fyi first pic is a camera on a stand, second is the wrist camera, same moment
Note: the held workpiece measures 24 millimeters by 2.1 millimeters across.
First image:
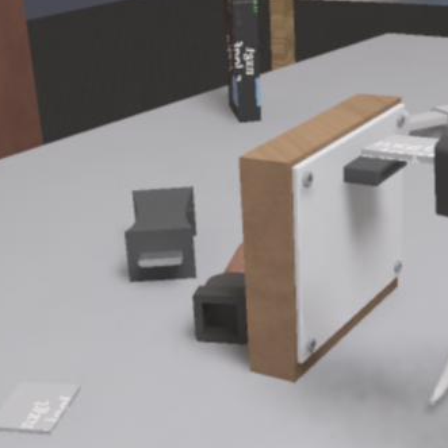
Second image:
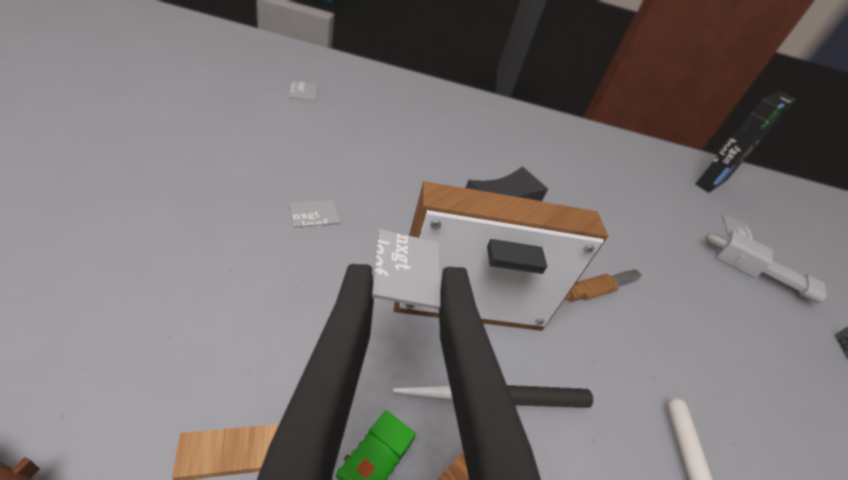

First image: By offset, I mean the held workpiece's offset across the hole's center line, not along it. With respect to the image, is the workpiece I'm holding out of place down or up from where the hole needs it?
up

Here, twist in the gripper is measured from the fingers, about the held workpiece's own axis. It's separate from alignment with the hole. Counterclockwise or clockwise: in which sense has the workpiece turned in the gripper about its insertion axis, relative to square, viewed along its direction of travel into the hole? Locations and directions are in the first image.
Clockwise

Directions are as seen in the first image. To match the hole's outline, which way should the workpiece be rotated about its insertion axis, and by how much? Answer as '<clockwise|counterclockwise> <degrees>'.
counterclockwise 5

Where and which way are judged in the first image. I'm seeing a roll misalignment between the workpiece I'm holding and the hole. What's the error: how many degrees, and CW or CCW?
5° CW

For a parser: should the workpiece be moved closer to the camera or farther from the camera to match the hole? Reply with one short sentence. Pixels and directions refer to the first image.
It should be moved farther from the camera.

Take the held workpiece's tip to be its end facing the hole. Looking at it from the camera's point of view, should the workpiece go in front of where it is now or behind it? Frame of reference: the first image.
behind

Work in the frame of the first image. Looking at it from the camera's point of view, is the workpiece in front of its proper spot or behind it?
front
